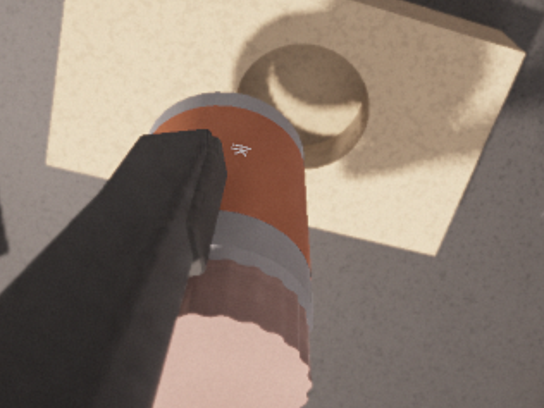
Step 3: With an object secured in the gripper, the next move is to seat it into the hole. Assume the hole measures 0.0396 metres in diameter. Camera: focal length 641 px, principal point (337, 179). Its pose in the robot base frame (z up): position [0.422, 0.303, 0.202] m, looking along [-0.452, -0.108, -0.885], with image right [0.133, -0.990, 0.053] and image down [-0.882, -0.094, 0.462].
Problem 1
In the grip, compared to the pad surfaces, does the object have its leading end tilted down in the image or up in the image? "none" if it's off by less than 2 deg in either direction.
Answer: up
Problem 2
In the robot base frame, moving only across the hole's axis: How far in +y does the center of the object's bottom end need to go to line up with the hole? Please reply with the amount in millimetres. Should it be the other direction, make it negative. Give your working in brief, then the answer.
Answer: Move right ≈ 18.9 mm, along [-0.02, -1.00, 0.00]
Move away from the camera ≈ -1.5 mm, along [-1.00, 0.02, 0.00]
y: 18.9 × -1.0 + -1.5 × 0.02 = -18.9 mm
=> -18.9
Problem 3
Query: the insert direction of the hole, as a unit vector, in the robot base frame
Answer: [0.00, 0.00, -1.00]
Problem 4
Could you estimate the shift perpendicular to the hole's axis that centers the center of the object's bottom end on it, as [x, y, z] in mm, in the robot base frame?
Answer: [1.2, -18.9, 0.0]
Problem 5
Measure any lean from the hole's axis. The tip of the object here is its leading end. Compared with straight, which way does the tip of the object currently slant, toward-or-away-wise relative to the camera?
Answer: Toward the camera
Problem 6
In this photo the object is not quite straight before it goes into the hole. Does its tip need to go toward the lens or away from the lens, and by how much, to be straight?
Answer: Away from the lens, 10°
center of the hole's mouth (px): (302, 109)
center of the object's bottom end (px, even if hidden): (226, 155)
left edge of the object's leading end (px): (154, 149)
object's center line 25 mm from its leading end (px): (218, 222)
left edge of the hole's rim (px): (235, 101)
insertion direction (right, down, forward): [-0.05, -0.46, 0.89]
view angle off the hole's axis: 21 deg
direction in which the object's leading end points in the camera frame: [-0.08, -0.61, 0.79]
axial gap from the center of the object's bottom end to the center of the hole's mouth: 33.1 mm
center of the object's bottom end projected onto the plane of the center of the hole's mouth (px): (237, 106)
